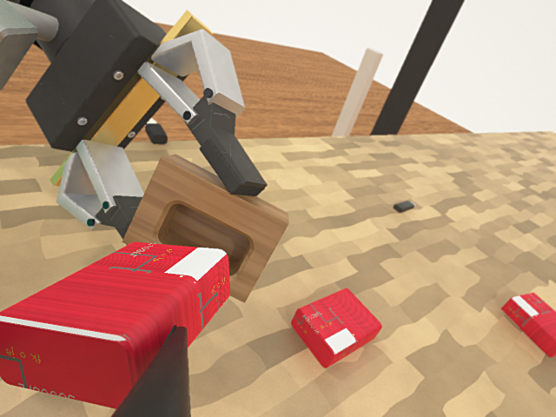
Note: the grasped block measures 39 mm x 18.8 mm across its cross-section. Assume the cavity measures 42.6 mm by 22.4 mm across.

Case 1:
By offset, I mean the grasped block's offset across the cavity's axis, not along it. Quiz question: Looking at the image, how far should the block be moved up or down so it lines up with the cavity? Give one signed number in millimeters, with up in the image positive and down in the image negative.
-3.1 mm

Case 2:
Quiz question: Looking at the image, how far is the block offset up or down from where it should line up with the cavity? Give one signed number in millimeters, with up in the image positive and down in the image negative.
+3.1 mm

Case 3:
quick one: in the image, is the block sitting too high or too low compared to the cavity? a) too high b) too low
a

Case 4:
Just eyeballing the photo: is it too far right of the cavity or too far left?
It's too far right.

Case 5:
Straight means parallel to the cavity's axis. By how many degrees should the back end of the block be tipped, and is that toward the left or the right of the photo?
14°, toward the right.

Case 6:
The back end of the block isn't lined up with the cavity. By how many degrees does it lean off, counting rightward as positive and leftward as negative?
-14°

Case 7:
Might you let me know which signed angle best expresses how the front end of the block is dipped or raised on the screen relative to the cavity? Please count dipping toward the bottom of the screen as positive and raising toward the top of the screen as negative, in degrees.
-3°

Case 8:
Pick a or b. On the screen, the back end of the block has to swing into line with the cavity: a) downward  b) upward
b

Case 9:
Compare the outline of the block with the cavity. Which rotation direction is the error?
Counterclockwise
